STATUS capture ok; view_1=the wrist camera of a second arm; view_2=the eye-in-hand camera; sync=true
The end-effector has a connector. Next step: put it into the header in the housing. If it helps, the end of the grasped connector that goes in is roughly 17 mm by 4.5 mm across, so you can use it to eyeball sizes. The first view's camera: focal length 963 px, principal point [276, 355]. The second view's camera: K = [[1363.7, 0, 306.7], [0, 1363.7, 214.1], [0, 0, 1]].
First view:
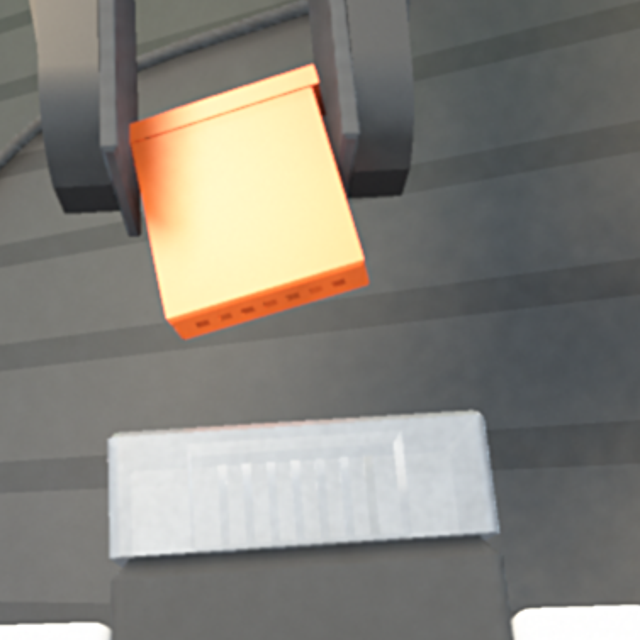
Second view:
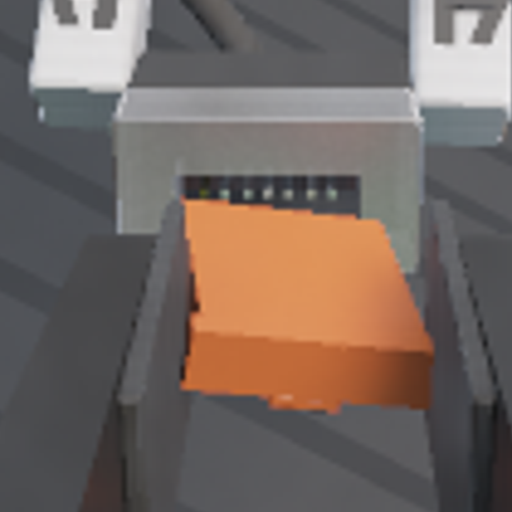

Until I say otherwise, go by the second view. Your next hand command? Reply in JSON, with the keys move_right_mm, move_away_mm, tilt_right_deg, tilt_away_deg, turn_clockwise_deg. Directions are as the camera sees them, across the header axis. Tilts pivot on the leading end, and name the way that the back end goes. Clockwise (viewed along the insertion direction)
{"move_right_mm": -1.0, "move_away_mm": 1.9, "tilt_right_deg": -9, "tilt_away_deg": -6, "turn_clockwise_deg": -12}

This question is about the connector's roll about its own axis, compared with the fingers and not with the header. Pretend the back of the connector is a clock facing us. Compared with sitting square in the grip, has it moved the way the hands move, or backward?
It has moved the way the hands move, 12°.

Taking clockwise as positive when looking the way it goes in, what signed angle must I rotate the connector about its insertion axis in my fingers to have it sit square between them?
-12°
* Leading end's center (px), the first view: [270, 303]
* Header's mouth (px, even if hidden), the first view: [293, 443]
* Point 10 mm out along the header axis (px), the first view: [285, 329]
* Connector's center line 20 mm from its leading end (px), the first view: [222, 116]
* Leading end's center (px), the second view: [277, 231]
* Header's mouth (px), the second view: [267, 199]
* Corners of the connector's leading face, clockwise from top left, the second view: [182, 196], [379, 219], [367, 264], [173, 243]
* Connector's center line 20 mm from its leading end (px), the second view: [314, 368]
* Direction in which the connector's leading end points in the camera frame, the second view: [-0.15, -0.48, 0.86]
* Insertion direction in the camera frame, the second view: [0.00, -0.38, 0.92]
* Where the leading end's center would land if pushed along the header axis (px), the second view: [279, 181]
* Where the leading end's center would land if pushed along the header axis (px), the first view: [280, 439]
